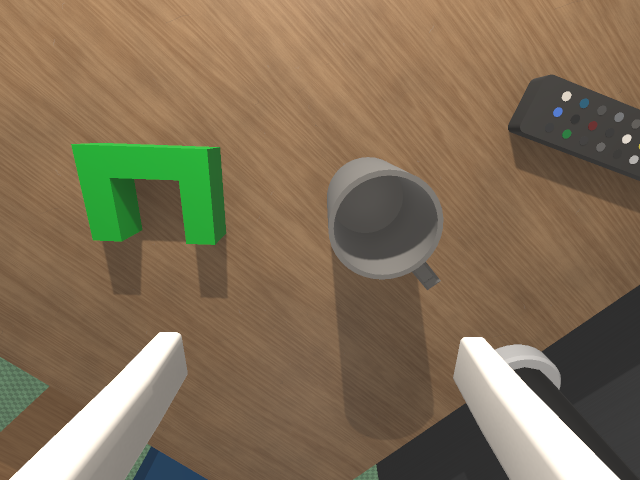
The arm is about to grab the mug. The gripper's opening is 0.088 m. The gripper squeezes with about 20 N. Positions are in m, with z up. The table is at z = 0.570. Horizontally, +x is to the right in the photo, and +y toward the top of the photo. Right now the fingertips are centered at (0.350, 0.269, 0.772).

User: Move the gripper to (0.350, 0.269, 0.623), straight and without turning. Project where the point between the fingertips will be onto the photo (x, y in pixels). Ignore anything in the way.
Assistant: (322, 224)

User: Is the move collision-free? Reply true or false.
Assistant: true

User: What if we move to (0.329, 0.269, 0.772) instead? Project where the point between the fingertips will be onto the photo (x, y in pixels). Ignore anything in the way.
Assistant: (257, 356)

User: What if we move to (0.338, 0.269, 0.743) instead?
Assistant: (292, 308)
